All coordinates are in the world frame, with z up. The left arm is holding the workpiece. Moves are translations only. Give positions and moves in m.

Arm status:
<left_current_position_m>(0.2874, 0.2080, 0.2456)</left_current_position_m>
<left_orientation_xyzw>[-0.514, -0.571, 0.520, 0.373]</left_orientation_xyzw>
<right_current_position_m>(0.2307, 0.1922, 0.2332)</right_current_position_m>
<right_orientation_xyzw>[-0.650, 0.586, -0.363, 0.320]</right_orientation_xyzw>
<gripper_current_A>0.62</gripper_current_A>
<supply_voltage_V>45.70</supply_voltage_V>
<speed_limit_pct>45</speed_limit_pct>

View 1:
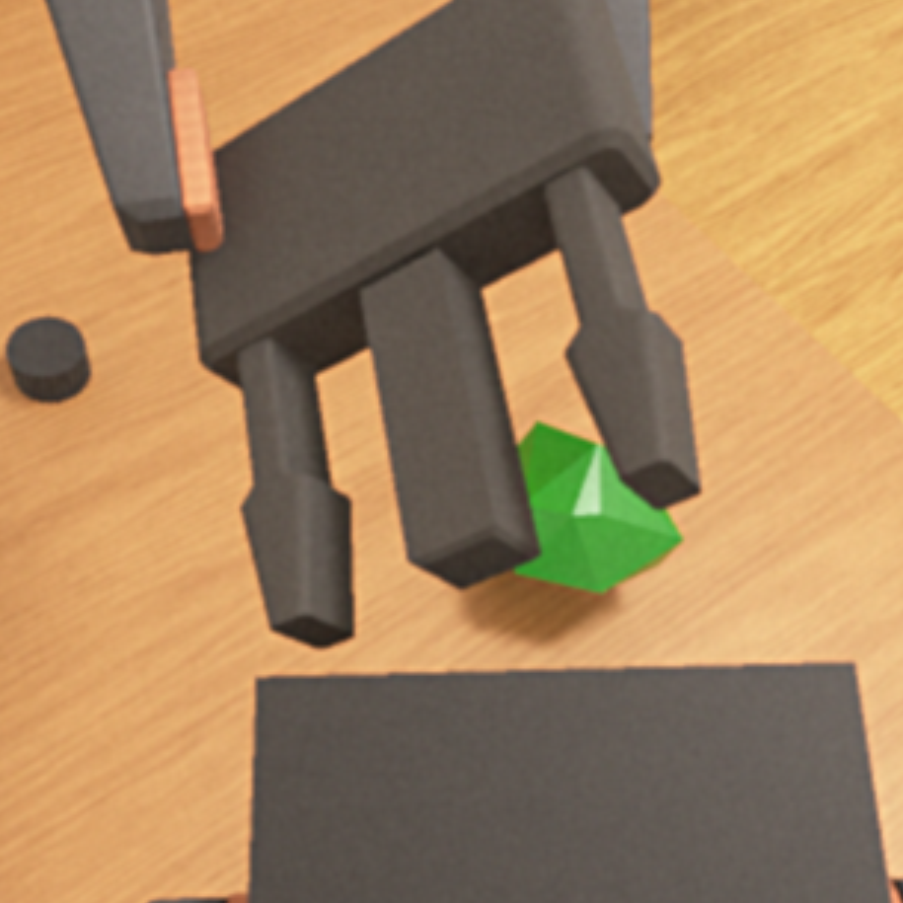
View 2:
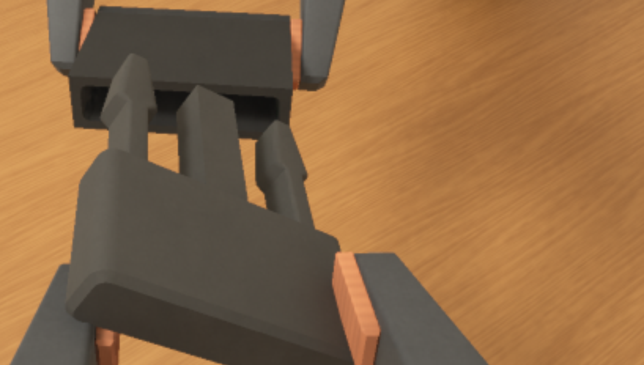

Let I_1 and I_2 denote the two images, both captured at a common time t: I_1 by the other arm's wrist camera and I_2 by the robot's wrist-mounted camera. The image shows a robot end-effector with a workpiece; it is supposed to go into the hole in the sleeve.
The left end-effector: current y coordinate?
0.2080
